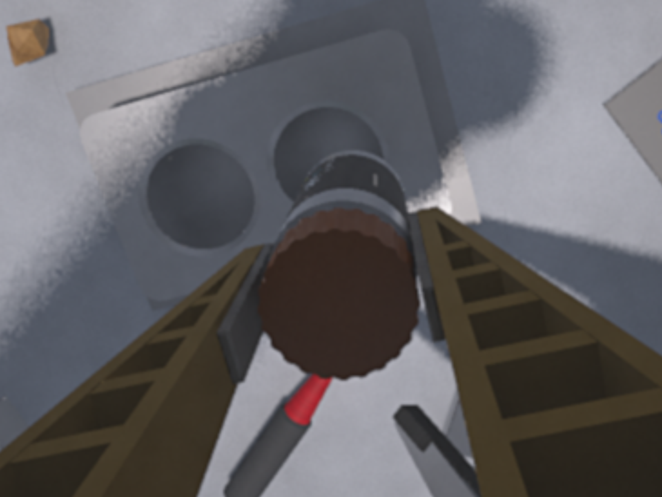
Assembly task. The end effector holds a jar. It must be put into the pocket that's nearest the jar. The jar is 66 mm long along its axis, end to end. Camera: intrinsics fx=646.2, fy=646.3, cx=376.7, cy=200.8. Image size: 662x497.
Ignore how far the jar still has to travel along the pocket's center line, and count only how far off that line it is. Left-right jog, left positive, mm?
8.6 mm

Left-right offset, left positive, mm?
-8.6 mm

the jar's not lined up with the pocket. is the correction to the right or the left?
to the left

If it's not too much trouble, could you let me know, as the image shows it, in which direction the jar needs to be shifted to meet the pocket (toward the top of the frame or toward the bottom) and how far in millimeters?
Toward the top of the frame, 2.6 mm

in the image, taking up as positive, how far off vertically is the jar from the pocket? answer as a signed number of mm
-2.6 mm
